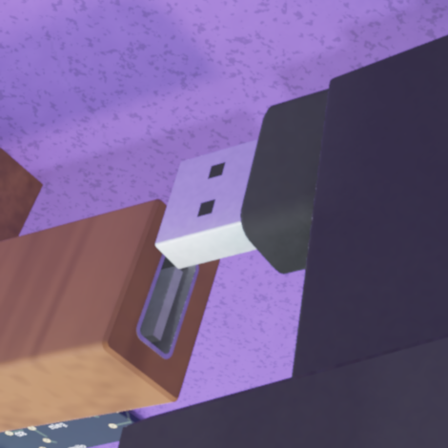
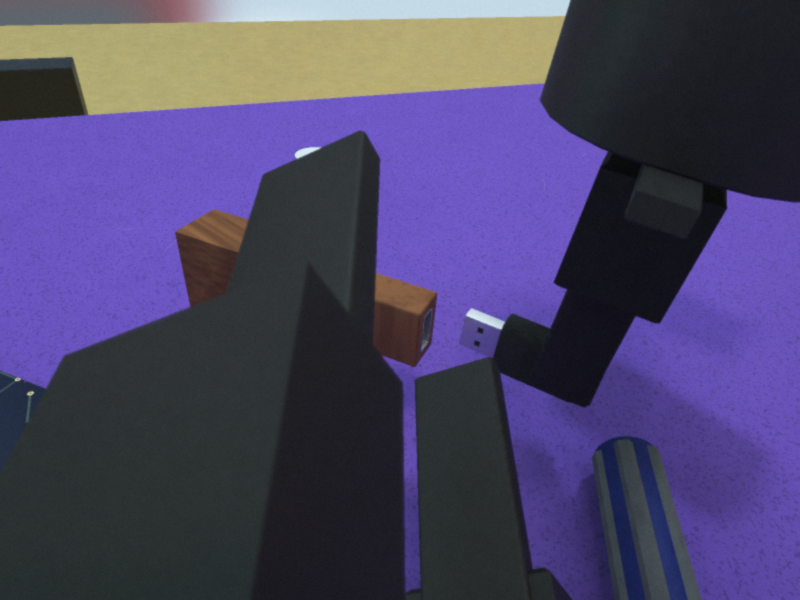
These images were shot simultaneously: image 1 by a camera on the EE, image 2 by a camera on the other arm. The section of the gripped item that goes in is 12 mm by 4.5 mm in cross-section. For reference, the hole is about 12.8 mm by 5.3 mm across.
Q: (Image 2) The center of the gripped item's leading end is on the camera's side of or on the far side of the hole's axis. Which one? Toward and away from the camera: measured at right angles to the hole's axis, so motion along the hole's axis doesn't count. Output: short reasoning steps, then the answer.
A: Image 2: tip at (464, 326), hole at (426, 330)
Image 1: tip at (178, 214), hole at (169, 297)
Let g be the gap along the axis, d the offset away from image 2's camera, and s the offset downward in image 2
s ≈ -5.0 mm
In image 2 it looks 10.9 mm out along the axis: 0.97 g + 0.26 d = 10.9
In image 1 it looks -8.6 mm across the axis (down is positive): -0.99 d - 0.17 s = -8.6
Solving: g = 8.7 mm, d = 9.5 mm
Answer: far side

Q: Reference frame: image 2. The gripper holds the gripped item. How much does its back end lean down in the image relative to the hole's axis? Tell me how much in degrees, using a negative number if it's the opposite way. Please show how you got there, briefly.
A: Tip at (464, 326)
20 mm back along its center line: (525, 351)
If it were straight, that would be at (526, 346)
The difference has a component of 4.9 px down in the image
At about 3.32 px/mm, that's 4.9 / 3.32 = 1.5 mm
Its back end leans asin(1.5 / 20) = 4° that way, so its tip points up in the image
Answer: 4

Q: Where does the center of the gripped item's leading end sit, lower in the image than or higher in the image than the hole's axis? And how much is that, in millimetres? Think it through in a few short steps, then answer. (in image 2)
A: Tip at (464, 326), hole at (426, 330)
Gap along the axis ≈ 8.7 mm
Pushed straight in, it lands at (438, 317)
Its miss has a component of 16.0 px up in the image
Scale that way ≈ 3.23 px/mm
Offset = 16.0 / 3.23 = 5.0 mm
Answer: higher, 5.0 mm

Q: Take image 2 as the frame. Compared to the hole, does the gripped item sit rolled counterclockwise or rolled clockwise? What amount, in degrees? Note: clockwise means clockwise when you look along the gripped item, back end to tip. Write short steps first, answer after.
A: Across its tip, its midline runs from (461, 340) to (468, 311)
Matched to the hole, that would run from (461, 340) to (468, 311)
So it's rolled about 0°
Answer: 0°
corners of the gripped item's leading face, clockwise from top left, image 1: (179, 160), (202, 185), (177, 270), (152, 245)
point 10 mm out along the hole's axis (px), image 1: (238, 281)
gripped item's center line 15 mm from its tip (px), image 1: (299, 181)
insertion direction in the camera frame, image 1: [-0.90, 0.23, 0.37]
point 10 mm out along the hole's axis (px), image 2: (457, 340)
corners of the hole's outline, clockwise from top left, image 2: (431, 308), (428, 341), (421, 351), (424, 318)
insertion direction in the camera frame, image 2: [-0.90, -0.30, 0.32]
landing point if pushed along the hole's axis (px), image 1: (116, 230)

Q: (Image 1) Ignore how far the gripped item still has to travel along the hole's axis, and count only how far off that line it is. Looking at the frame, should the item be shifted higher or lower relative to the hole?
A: Lower

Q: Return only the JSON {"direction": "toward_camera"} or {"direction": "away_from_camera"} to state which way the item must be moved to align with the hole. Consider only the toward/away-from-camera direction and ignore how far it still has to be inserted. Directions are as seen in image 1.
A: {"direction": "away_from_camera"}

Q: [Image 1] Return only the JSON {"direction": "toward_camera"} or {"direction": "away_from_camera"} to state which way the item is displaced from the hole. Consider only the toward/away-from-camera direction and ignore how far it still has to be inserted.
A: {"direction": "toward_camera"}

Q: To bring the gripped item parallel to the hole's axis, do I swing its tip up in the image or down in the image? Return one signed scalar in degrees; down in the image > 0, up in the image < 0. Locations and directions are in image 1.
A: -1
